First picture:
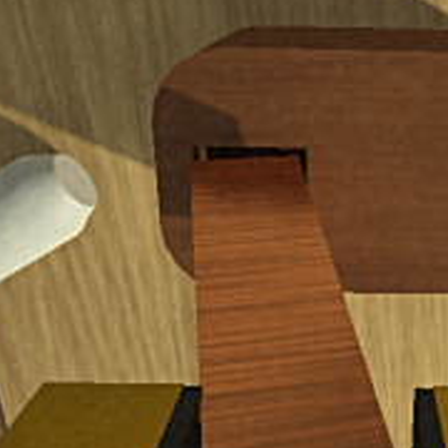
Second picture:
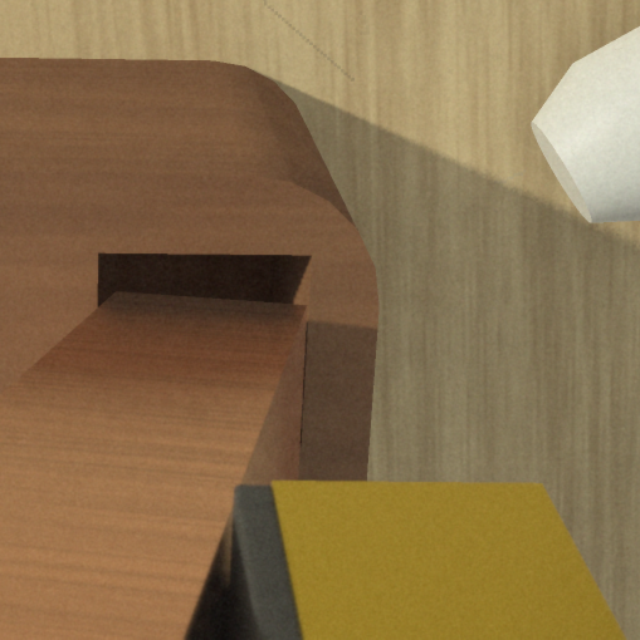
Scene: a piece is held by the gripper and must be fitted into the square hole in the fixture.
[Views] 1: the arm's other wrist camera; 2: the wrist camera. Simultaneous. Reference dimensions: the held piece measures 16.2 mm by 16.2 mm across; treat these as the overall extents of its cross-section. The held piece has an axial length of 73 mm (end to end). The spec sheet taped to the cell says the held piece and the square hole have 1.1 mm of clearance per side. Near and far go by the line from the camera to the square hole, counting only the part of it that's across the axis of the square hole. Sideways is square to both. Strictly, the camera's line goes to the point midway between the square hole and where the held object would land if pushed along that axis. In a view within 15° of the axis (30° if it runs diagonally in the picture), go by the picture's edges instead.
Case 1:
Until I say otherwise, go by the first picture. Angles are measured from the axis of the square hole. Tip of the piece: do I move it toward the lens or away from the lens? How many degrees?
Away from the lens, 6°
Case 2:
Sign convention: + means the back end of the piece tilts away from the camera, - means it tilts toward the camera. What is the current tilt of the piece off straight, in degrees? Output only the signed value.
+6
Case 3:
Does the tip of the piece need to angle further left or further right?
Further right
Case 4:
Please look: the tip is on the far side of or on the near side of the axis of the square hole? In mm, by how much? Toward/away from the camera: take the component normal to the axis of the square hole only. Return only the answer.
Near side, 1.1 mm
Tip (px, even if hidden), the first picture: x=246, y=203
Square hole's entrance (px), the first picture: x=251, y=201
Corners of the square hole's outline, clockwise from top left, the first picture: x=192, y=146, x=307, y=147, x=308, y=253, x=198, y=252
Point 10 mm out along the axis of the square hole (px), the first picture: x=243, y=221
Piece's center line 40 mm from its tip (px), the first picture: x=275, y=374
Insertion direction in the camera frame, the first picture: [-0.03, -0.34, 0.94]
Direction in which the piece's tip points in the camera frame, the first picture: [-0.23, -0.51, 0.83]
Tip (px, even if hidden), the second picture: x=207, y=390
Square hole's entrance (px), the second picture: x=202, y=352
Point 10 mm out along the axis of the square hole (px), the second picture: x=209, y=403
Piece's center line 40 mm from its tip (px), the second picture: x=113, y=557
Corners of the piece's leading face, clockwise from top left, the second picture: x=124, y=297, x=300, y=310, x=291, y=484, x=117, y=468
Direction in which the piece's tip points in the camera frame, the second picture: [0.17, -0.09, 0.98]
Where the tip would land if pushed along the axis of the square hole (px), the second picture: x=203, y=366
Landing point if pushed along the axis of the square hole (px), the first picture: x=250, y=193
